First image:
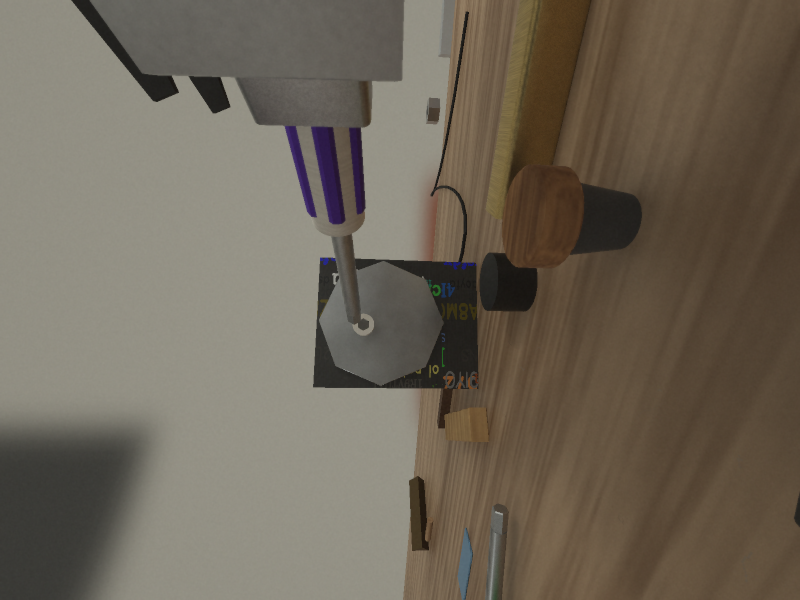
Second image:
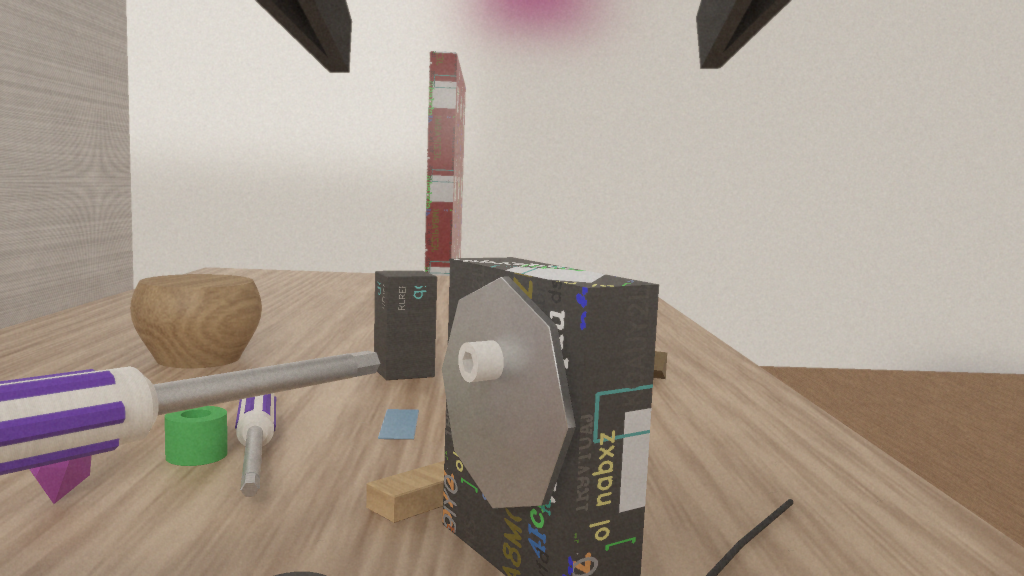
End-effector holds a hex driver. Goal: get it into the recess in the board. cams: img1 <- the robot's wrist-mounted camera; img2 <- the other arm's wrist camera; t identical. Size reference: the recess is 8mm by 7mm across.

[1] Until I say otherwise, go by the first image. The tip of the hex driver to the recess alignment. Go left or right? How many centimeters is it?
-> Right, 0.35 cm
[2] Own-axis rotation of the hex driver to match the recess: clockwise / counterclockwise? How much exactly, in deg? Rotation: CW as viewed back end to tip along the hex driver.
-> 0.0°
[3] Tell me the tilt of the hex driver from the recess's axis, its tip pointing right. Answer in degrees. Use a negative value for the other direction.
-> +1.3
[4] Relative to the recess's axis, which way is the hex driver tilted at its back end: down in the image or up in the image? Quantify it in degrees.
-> Up, 20.9°
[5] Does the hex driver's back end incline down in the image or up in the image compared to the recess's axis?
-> Up
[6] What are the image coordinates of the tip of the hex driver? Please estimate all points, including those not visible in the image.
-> (354, 318)
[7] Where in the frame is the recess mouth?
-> (363, 324)
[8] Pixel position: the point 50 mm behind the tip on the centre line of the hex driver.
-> (346, 264)
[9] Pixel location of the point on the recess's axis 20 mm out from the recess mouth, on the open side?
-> (362, 321)
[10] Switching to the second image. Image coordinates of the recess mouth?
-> (467, 362)
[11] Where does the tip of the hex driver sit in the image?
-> (372, 361)
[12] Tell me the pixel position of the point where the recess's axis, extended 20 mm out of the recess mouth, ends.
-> (414, 367)
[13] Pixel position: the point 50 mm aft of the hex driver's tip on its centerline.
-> (235, 385)
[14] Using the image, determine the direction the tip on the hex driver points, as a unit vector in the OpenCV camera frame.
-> [0.59, -0.06, 0.81]
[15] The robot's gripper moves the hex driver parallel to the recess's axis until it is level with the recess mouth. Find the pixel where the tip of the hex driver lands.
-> (468, 352)
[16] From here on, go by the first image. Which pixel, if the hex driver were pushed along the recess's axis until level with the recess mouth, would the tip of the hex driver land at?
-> (357, 324)
